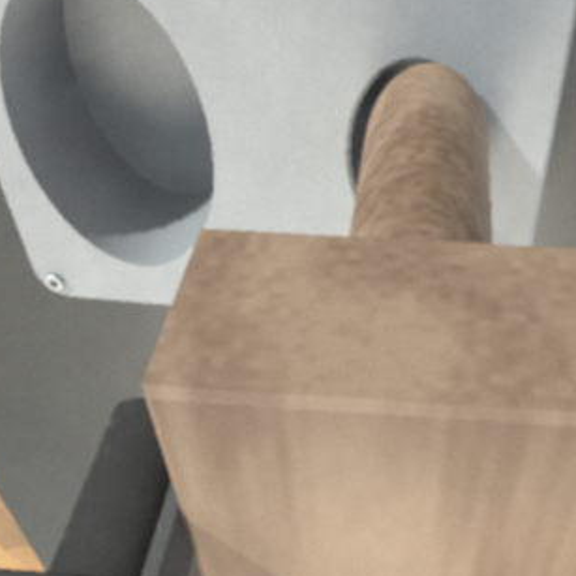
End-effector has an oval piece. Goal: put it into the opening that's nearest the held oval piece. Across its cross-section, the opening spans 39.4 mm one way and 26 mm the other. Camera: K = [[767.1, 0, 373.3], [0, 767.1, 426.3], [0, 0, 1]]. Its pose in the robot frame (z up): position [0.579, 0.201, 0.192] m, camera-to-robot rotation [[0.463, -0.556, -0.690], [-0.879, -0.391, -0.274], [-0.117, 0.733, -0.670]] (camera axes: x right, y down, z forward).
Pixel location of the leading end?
(425, 158)
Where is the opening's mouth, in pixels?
(411, 158)
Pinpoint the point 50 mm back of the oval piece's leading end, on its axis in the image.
(415, 321)
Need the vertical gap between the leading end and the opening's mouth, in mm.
2.7 mm
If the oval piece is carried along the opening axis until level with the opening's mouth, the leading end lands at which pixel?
(426, 152)
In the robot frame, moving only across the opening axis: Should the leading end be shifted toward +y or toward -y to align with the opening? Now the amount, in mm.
+y, 2.0 mm
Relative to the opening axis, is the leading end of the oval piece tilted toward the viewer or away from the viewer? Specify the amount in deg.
toward, 1°
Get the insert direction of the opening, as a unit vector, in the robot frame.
[0.00, 0.00, -1.00]
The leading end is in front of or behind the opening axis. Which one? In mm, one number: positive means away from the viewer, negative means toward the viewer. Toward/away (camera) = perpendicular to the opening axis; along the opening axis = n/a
-1.9
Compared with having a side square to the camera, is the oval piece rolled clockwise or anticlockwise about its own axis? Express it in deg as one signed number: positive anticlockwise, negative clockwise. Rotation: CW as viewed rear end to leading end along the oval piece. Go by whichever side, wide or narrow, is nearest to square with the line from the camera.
0
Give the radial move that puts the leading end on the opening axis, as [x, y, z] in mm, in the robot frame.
[-2.8, 2.0, 0.0]
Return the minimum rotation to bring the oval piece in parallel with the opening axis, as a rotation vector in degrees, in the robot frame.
[-3, 0, 0]
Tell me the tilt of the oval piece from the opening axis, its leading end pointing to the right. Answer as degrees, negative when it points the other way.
-2
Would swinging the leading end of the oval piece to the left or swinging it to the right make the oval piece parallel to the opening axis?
right
